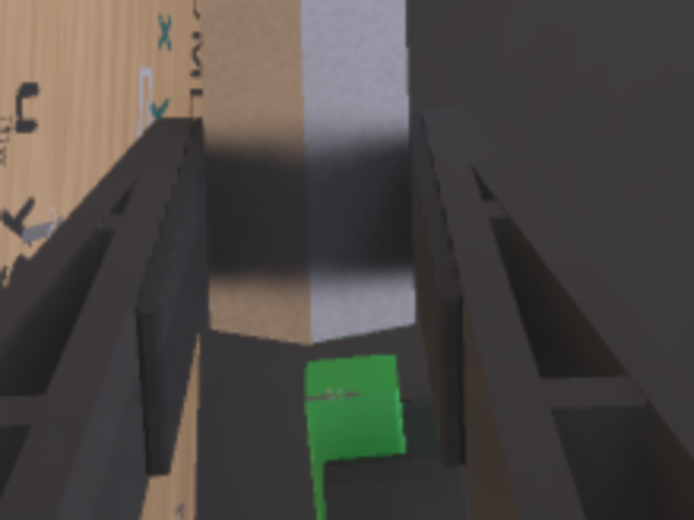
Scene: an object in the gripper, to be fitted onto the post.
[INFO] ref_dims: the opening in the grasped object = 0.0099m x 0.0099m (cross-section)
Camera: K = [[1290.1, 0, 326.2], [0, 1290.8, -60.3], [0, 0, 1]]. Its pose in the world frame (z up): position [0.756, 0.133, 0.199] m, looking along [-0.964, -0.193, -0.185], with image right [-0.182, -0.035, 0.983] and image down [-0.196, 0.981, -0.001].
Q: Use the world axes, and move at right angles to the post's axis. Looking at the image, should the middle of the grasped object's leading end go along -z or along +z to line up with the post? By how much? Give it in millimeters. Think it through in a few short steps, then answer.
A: Move right ≈ 3.1 mm, along [-0.19, -0.14, 0.97]
Move farther from the camera ≈ 3.2 mm, along [-0.94, -0.28, -0.22]
z: 3.1 × 0.97 + 3.2 × -0.22 = 2.3 mm
So: +z, 2.3 mm

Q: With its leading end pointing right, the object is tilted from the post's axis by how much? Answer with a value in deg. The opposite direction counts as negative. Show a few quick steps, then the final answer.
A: Leading end at (314, 309)
30 mm back along its center line: (304, 12)
If it were straight, that would be at (284, 15)
The difference has a component of 19.6 px right
At about 10.05 px/mm, that's 19.6 / 10.05 = 2.0 mm
Its back end leans asin(2.0 / 30) = 4° that way, so its leading end points left
So: -4

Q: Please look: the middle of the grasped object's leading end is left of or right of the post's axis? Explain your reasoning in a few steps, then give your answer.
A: Leading end at (314, 309), post at (351, 376)
Gap along the axis ≈ 8.8 mm
Pushed straight on, it lands at (322, 393)
Its miss has a component of 30.6 px left
Scale that way ≈ 9.75 px/mm
Offset = 30.6 / 9.75 = 3.1 mm
So: left

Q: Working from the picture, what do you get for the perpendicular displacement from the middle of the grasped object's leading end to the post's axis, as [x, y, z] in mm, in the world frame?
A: [-3.6, -1.3, 2.3]

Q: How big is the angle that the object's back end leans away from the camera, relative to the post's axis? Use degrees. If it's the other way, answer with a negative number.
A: 5

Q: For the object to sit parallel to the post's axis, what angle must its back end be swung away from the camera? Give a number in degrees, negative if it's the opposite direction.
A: -5

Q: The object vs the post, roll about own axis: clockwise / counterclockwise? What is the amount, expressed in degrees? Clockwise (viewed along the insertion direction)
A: 0°

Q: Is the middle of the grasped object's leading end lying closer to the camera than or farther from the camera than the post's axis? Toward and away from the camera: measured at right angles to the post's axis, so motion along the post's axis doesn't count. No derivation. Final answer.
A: closer

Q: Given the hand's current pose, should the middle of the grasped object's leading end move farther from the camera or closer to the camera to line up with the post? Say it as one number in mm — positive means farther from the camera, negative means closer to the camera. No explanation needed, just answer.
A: 3.2

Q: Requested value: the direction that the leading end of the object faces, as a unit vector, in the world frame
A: [-0.21, 0.98, 0.03]

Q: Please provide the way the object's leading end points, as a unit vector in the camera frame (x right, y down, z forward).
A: [0.03, 1.00, 0.01]
